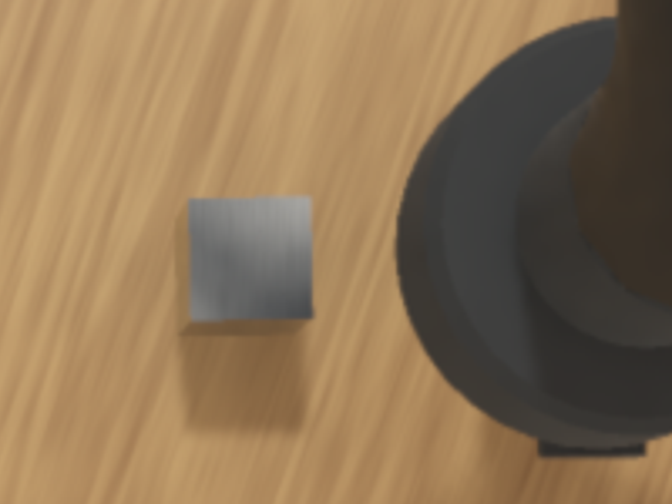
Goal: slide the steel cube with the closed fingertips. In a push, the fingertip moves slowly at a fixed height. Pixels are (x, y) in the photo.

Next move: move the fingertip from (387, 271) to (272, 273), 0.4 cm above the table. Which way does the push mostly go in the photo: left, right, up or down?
left

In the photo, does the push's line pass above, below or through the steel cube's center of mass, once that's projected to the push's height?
Through it

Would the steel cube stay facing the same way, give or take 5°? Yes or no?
Yes
